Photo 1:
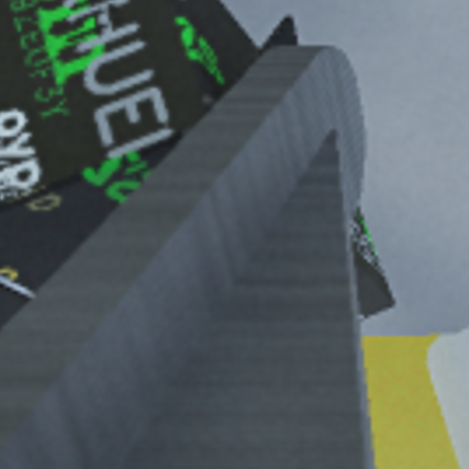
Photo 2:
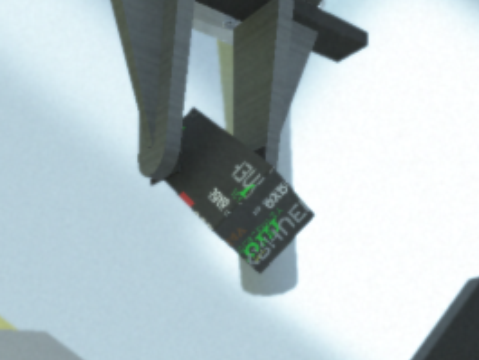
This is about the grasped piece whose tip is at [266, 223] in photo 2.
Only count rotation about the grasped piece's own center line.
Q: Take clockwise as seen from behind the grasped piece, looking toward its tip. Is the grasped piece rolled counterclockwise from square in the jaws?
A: Yes
